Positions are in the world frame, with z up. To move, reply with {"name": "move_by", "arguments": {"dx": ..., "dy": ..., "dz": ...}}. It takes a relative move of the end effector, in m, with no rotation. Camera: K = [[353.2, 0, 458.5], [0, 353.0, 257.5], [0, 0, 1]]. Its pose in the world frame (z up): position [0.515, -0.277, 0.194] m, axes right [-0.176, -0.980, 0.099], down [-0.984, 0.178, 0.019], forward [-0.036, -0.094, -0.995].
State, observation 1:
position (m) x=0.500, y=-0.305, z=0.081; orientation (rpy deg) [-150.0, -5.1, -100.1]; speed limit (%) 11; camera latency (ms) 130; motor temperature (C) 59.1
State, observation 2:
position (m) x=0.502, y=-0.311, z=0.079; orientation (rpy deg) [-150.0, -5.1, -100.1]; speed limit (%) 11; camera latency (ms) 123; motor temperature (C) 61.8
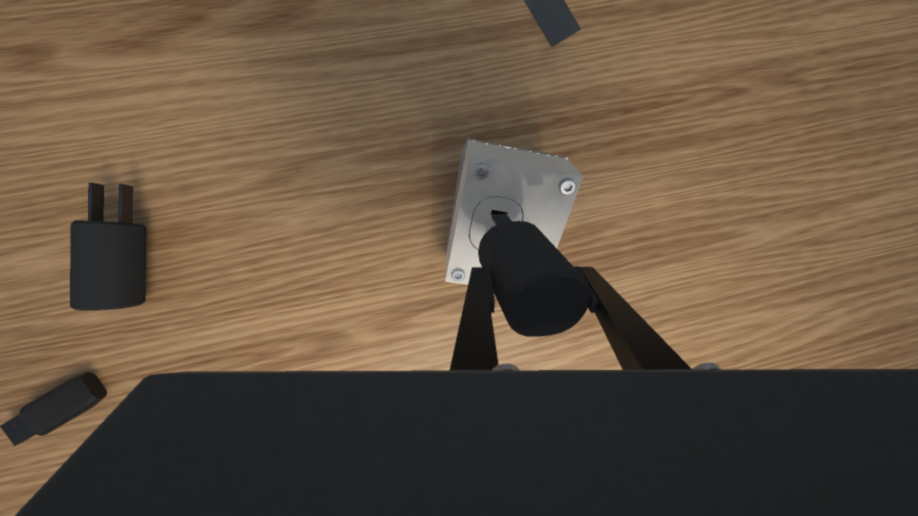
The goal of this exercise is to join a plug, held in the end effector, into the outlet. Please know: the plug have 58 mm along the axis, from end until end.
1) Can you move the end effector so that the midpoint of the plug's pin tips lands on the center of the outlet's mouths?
{"name": "move_by", "arguments": {"dx": 0.002, "dy": -0.001, "dz": -0.006}}
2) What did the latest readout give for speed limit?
11%
